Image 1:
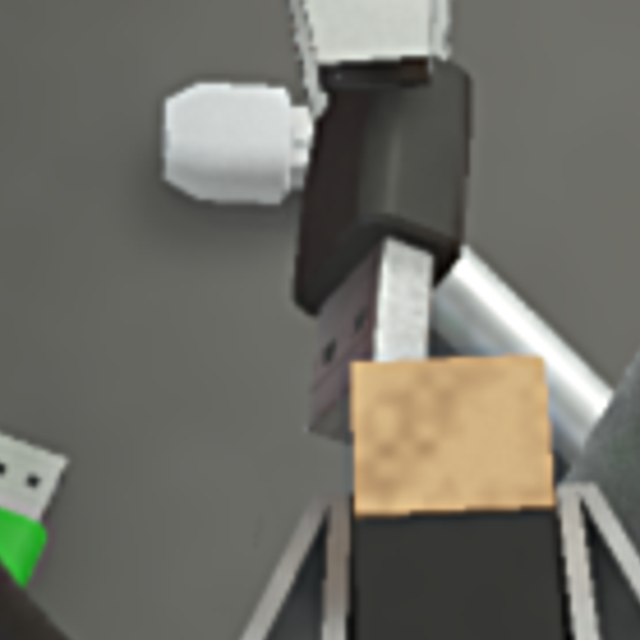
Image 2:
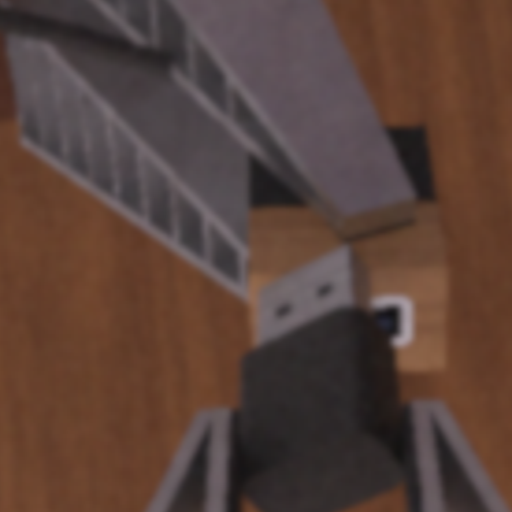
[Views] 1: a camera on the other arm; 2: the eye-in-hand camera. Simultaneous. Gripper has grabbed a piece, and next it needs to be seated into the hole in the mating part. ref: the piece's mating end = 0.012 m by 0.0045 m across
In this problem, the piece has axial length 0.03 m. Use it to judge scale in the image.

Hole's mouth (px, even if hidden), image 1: (451, 434)
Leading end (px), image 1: (364, 407)
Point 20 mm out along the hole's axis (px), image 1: (443, 231)
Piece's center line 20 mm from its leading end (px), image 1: (382, 202)
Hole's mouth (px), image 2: (348, 323)
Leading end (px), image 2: (313, 278)
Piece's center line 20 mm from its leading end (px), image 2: (320, 408)
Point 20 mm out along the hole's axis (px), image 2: (356, 440)
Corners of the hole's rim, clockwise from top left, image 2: (293, 308), (403, 304), (402, 337), (295, 342)
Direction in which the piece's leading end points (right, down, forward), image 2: [-0.04, -0.71, 0.70]
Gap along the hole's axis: 0.5 mm
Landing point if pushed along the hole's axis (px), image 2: (313, 276)
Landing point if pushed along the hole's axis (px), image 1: (364, 412)

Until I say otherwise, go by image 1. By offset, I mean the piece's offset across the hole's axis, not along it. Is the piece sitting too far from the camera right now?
No

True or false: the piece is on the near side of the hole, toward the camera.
True

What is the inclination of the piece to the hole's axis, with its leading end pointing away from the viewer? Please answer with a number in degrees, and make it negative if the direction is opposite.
-0.3

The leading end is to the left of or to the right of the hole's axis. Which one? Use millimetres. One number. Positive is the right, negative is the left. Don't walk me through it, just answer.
-6.9

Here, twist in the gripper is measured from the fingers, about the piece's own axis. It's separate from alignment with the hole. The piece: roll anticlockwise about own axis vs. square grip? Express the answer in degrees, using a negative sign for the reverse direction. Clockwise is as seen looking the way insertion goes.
30.5

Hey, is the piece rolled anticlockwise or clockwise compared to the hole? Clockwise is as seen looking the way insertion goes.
Anticlockwise

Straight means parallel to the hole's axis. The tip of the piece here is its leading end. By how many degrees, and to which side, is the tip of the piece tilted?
5.2° to the left

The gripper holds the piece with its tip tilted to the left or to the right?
The tip is tilted to the left.

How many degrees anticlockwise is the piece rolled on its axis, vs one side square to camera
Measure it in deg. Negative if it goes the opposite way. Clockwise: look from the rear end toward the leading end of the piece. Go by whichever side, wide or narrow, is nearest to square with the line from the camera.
24.5

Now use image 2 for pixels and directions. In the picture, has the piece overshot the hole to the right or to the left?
It has overshot to the left.

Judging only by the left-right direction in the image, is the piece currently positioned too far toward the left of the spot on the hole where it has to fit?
Yes
